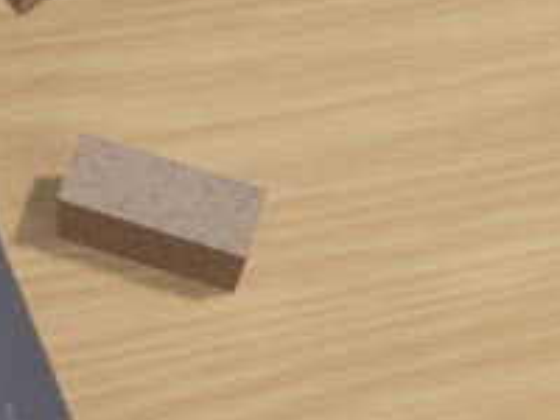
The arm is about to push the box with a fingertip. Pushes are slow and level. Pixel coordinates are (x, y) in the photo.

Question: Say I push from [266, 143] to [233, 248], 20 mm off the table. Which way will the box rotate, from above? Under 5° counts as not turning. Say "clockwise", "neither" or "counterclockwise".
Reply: clockwise
